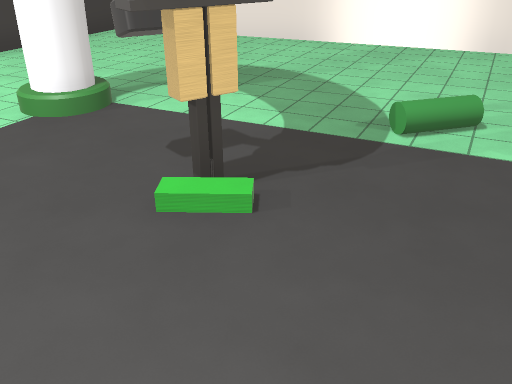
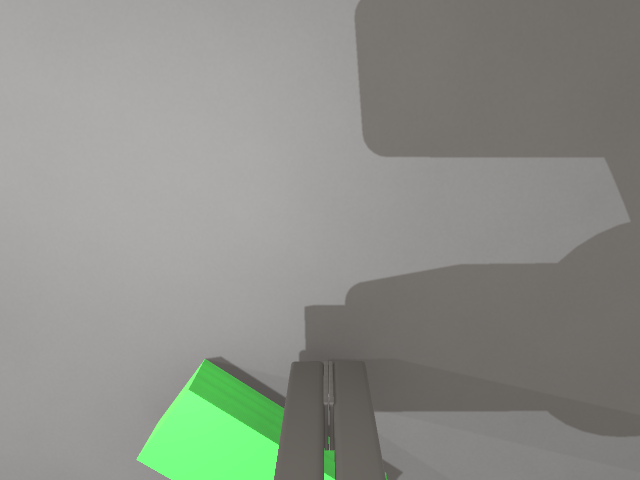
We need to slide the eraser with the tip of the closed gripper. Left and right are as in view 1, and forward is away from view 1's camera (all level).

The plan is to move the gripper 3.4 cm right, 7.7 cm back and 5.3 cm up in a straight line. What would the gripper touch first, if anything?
The eraser
